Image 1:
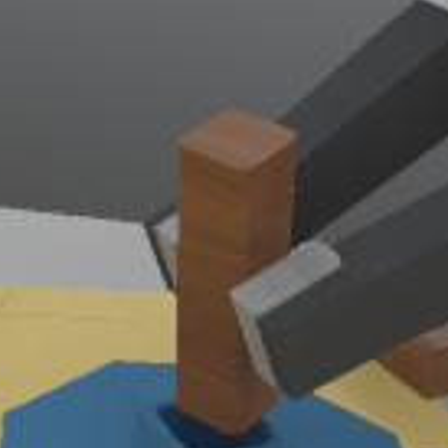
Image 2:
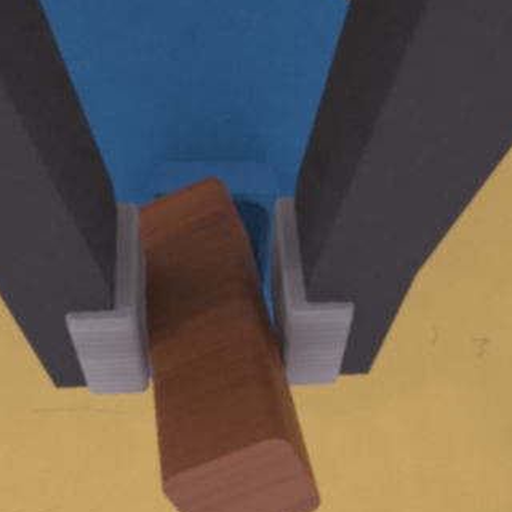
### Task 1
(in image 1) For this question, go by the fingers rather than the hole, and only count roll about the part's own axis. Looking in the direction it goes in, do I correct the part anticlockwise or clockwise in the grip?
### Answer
clockwise
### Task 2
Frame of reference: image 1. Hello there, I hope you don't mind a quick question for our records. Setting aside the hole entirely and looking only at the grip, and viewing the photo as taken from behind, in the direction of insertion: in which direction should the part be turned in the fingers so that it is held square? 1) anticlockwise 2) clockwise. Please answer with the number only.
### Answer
2
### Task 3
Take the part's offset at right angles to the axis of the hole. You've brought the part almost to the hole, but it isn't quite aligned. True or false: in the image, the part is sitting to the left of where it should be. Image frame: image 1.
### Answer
False
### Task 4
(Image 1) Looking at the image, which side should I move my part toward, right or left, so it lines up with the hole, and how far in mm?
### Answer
Left, 2 mm
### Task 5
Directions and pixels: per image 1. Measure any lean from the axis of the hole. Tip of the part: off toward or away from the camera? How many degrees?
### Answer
Away, 9°
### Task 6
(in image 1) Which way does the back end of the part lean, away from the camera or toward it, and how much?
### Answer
Toward the camera, 9 degrees.
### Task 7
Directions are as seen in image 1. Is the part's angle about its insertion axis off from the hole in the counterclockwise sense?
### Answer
Yes.
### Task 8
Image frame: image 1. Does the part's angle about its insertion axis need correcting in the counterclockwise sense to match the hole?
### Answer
No.
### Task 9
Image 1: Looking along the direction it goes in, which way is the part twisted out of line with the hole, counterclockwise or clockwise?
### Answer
It's twisted 24° counterclockwise out of line.
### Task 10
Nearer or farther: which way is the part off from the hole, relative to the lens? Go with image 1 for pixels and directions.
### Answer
Farther
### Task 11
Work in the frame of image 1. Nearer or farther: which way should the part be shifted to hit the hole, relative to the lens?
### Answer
Nearer
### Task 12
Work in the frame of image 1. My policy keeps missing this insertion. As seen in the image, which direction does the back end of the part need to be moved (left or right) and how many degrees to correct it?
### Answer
Right, 6 degrees
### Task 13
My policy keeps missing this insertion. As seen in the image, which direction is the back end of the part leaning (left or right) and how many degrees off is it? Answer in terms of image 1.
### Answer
Left, 6 degrees
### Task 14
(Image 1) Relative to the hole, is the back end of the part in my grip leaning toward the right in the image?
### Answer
No
